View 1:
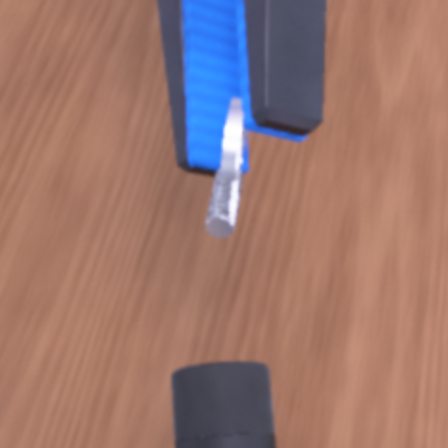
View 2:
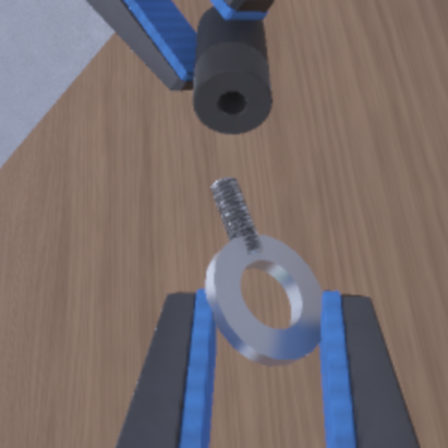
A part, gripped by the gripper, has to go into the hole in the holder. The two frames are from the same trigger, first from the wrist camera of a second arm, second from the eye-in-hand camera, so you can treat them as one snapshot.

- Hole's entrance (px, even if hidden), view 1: (220, 369)
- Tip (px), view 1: (219, 227)
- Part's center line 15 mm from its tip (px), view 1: (232, 160)
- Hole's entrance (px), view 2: (232, 103)
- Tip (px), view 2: (223, 183)
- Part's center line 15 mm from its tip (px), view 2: (262, 286)
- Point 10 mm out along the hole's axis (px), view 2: (233, 141)
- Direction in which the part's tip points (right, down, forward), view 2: [-0.33, -0.80, 0.51]
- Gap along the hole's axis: 18.8 mm
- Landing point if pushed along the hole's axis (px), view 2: (223, 106)
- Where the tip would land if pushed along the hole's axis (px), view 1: (229, 367)

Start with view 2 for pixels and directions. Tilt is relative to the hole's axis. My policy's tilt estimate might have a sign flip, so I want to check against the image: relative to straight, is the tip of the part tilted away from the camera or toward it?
The tip is tilted toward the camera.

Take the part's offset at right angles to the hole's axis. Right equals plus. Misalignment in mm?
-1.5 mm

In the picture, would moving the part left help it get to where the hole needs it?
No

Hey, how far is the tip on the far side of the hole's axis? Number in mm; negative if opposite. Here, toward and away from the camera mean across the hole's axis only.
+0.6

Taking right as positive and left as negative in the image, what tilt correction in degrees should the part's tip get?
18°

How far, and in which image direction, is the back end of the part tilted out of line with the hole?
18° to the right
